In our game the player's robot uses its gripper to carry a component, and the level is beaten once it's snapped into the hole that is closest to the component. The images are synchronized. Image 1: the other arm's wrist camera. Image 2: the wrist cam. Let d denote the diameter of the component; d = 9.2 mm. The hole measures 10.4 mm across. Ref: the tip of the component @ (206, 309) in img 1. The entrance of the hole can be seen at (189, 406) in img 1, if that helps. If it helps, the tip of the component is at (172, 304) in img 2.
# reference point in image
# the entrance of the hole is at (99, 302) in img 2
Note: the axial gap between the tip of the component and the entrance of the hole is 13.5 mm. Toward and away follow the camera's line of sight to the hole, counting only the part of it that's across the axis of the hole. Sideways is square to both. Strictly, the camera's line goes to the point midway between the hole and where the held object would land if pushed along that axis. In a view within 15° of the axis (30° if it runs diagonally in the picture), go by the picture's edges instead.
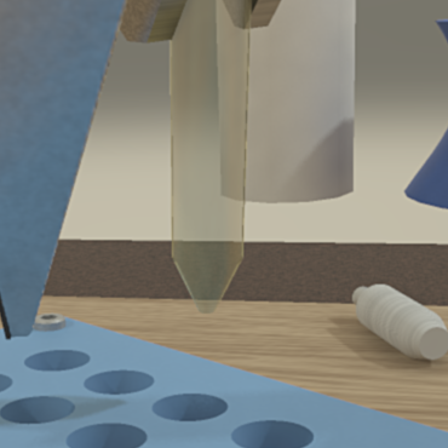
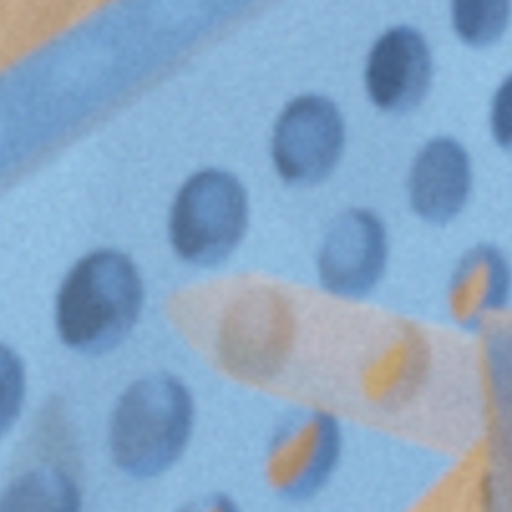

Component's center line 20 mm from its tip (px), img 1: (208, 170)
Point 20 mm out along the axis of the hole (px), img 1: (185, 264)
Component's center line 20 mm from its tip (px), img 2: (340, 356)
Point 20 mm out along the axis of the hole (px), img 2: (212, 351)
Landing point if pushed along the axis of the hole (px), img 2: (98, 274)
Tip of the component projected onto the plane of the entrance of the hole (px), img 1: (208, 403)

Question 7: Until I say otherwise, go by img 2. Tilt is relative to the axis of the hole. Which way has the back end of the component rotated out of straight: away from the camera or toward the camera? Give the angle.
Away from the camera, 14.4°

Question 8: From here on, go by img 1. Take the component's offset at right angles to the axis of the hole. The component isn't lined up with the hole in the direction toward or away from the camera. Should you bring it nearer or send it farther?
Nearer
